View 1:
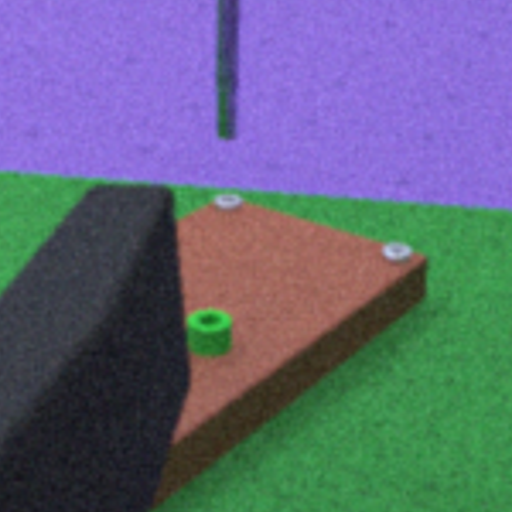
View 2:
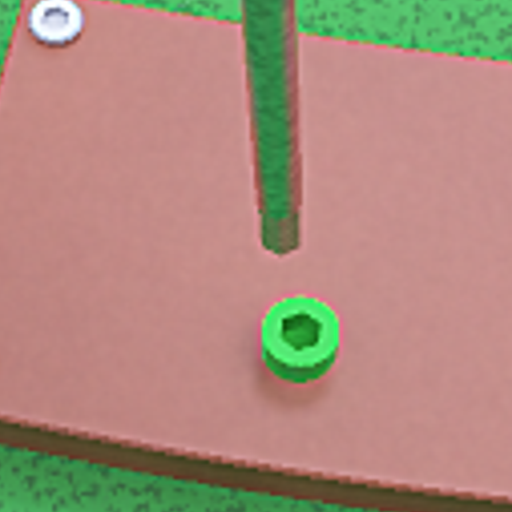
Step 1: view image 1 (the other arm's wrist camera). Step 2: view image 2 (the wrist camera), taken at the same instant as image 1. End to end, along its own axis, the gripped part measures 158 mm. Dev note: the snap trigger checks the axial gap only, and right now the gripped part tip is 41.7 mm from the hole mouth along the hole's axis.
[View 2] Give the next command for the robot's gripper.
Swing the gripped part's upper end 2° right, pivoting on its tip. Twist it 9° clockwise, as seen from its upper end. Move the gripped part 2.8 mm right and 5.9 mm away from the camera. Then slide it straight in.
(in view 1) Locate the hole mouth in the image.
(209, 320)
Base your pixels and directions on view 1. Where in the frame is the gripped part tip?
(227, 137)
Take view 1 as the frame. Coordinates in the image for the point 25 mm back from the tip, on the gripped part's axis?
(228, 9)
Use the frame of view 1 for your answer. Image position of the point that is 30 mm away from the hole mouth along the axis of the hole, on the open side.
(208, 183)
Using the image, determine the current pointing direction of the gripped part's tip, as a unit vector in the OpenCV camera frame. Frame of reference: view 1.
[-0.07, 0.90, 0.43]
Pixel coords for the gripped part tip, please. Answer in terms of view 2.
(281, 237)
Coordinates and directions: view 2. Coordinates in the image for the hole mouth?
(300, 331)
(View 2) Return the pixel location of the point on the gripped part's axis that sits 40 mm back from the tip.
(271, 52)
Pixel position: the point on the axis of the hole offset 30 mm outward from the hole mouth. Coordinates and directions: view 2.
(310, 232)
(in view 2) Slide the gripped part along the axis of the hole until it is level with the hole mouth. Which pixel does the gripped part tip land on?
(272, 375)
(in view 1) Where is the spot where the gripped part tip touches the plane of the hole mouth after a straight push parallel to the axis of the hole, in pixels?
(227, 333)
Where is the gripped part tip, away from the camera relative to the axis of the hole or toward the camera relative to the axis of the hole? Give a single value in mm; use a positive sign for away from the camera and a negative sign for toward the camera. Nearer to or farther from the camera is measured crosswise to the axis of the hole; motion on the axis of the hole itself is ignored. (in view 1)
-5.5
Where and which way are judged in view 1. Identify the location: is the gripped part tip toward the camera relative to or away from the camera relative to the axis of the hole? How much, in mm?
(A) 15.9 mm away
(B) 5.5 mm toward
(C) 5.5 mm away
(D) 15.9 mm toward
B
